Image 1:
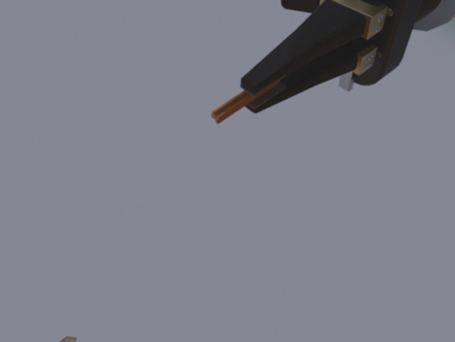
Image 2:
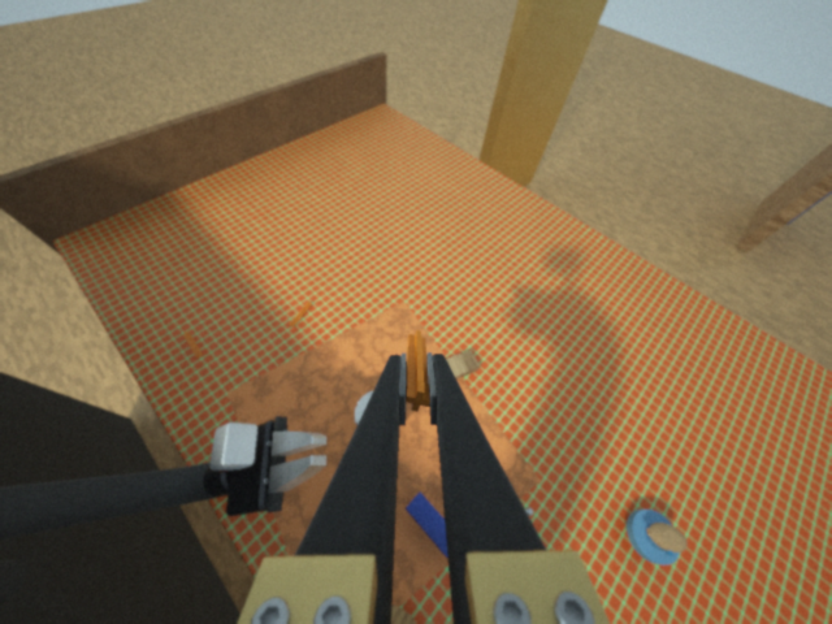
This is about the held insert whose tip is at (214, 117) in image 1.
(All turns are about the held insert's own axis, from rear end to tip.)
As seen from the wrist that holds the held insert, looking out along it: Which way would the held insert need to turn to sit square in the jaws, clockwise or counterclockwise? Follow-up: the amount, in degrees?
counterclockwise, 17.0°
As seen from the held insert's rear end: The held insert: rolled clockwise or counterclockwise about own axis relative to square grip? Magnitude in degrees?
clockwise, 17.0°
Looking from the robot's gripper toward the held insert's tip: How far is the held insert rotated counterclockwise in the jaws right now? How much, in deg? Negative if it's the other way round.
-17.0
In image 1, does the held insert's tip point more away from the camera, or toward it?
toward
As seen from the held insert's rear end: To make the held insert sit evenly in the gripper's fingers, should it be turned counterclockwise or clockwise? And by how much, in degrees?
counterclockwise, 17.0°
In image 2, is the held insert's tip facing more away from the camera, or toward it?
away
